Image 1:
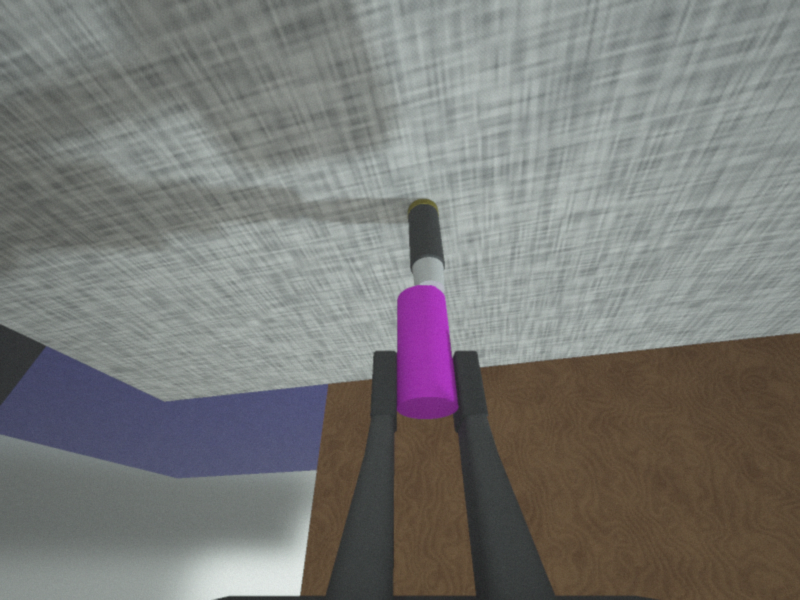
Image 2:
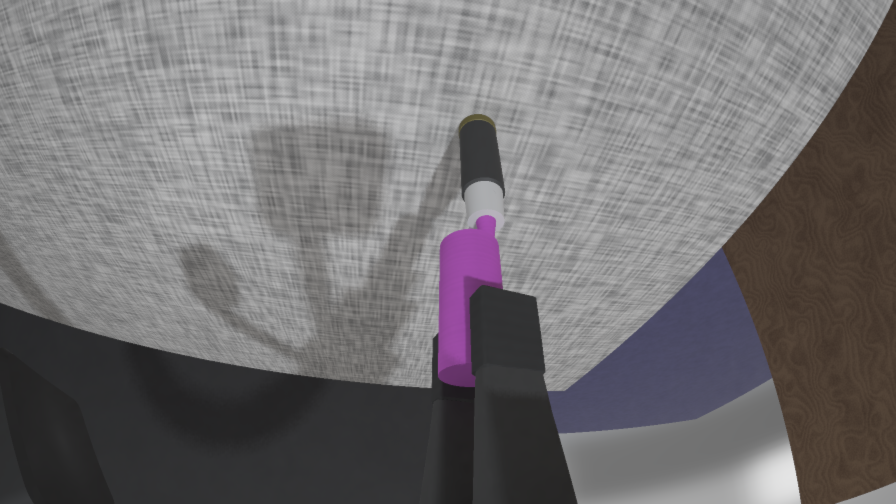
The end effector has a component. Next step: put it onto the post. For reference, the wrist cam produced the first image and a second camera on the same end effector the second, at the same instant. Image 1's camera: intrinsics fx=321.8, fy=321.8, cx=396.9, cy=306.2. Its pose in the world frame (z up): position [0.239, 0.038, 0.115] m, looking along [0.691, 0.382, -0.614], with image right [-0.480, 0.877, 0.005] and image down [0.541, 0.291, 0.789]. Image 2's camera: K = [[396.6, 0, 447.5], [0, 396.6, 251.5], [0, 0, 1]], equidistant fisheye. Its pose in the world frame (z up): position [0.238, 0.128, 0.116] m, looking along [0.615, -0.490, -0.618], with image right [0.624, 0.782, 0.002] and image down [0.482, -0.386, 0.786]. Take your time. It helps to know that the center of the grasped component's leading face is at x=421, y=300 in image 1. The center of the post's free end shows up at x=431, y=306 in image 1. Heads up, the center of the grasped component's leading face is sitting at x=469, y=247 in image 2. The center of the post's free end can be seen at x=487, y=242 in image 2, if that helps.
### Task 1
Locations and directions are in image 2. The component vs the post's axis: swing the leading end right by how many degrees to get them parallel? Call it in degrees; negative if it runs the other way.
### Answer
0
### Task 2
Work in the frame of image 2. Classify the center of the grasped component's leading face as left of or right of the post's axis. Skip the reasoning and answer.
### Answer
Left
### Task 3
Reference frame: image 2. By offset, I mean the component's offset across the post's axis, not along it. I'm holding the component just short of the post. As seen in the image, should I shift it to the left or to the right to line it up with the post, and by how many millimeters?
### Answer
To the right, 4.8 mm
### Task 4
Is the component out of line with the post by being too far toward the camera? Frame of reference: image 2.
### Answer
No
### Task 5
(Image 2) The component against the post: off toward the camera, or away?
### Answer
away
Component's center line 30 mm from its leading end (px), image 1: x=426, y=390
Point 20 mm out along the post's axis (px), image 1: x=436, y=361
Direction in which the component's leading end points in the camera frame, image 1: [0.00, -0.79, 0.61]
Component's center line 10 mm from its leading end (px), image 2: x=470, y=279
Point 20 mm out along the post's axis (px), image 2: x=493, y=310
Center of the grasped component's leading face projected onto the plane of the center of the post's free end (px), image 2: x=469, y=246
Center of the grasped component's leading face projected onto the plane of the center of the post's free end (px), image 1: x=421, y=299
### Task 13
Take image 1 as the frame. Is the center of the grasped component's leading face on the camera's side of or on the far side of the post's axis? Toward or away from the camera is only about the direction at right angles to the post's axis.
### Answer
Camera's side
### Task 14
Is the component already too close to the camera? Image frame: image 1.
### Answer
Yes
